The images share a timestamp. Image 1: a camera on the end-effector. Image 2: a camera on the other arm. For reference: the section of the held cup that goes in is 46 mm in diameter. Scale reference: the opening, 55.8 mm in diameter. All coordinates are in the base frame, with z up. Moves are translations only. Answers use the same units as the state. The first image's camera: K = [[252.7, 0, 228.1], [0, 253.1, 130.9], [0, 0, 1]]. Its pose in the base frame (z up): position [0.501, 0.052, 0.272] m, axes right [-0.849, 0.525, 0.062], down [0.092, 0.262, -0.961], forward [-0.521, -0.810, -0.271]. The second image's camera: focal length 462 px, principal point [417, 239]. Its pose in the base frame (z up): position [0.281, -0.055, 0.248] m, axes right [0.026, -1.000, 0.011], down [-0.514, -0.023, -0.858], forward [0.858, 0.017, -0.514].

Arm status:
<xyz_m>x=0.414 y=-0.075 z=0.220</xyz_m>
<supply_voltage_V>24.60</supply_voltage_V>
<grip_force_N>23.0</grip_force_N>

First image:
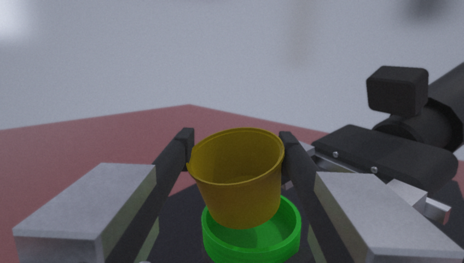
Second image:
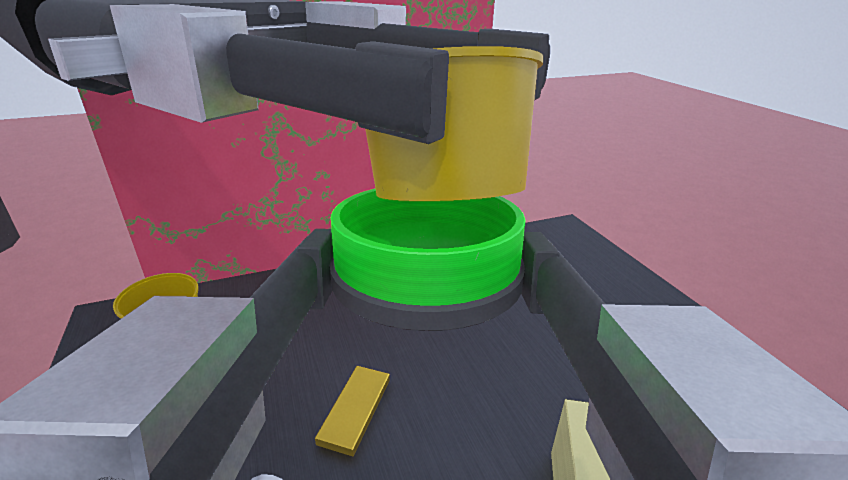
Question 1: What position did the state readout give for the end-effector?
x=0.414 y=-0.075 z=0.220

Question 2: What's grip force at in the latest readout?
23.0 N

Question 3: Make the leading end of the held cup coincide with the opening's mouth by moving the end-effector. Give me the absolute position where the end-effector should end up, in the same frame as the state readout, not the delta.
x=0.413 y=-0.068 z=0.213
